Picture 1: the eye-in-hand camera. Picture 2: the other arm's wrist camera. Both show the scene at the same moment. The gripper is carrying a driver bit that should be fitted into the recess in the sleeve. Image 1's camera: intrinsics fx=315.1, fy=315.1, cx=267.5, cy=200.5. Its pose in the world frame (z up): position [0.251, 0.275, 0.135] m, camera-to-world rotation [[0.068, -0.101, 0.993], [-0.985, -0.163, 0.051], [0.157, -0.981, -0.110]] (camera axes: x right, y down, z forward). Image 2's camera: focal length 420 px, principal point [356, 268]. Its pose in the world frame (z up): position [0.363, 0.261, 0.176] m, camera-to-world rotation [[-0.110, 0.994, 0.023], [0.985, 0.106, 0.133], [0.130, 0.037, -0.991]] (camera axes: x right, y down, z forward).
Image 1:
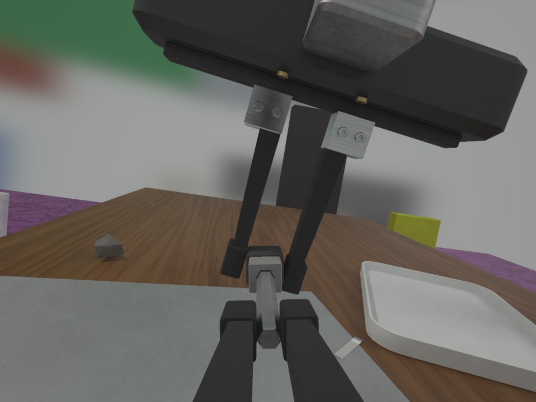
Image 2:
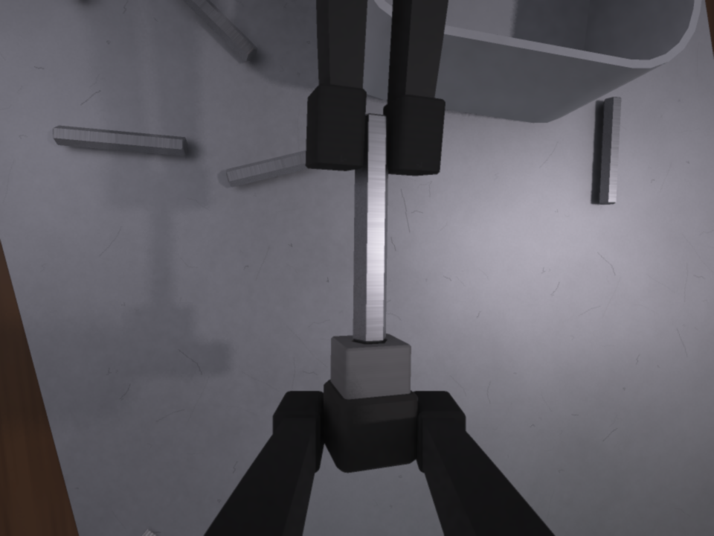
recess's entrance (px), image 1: [265, 278]
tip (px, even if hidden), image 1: [265, 278]
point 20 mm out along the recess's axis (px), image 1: [266, 298]
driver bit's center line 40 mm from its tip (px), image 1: [268, 327]
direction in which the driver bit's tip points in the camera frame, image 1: [-0.03, -0.12, 0.99]
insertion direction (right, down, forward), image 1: [-0.03, -0.12, 0.99]
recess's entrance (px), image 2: [369, 340]
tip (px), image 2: [369, 339]
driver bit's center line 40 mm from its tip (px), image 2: [371, 148]
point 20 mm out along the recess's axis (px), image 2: [370, 245]
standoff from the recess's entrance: 0.2 mm
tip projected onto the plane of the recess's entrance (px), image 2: [369, 340]
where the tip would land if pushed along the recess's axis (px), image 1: [265, 278]
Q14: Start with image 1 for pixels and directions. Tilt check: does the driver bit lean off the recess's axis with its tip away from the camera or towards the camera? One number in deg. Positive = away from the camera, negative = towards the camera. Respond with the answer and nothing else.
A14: 0
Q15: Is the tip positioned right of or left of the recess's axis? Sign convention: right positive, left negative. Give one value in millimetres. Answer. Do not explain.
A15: 0.0
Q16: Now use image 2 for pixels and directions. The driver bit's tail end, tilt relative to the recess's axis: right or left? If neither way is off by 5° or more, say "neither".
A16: neither
